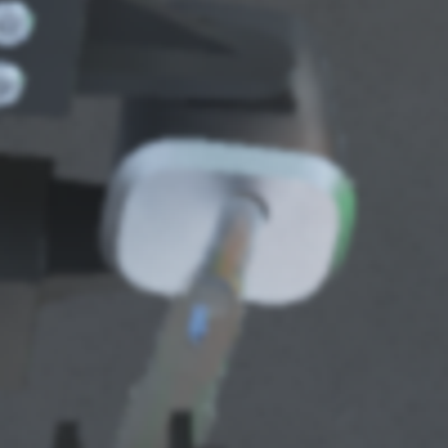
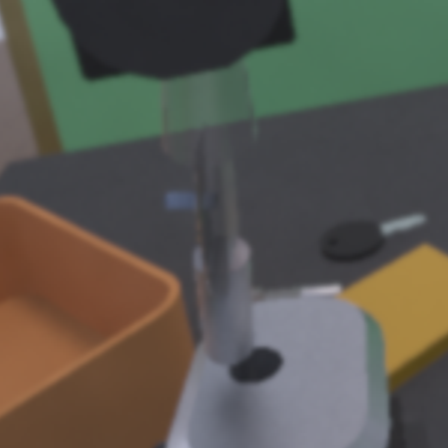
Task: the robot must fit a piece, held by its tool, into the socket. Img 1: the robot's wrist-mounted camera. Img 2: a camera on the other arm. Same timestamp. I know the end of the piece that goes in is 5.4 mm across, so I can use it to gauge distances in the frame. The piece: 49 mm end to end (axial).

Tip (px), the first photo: (242, 214)
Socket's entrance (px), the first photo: (244, 214)
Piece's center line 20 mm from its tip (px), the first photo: (198, 334)
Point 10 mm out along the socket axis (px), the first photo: (246, 267)
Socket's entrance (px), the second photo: (255, 364)
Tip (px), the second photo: (230, 345)
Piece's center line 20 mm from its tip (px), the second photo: (217, 212)
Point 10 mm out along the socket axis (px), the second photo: (249, 290)
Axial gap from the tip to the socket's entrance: 4 mm
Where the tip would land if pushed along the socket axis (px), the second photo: (232, 371)
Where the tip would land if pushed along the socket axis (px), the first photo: (242, 197)

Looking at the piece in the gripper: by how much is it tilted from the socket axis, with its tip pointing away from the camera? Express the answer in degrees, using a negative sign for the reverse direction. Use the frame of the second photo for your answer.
+15

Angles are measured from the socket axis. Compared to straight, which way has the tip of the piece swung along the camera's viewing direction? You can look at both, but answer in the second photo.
Away from the camera

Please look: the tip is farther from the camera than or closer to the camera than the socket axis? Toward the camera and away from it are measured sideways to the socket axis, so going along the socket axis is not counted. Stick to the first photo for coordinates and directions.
Closer

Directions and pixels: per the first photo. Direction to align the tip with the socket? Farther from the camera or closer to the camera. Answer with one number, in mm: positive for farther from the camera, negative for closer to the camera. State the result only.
+3
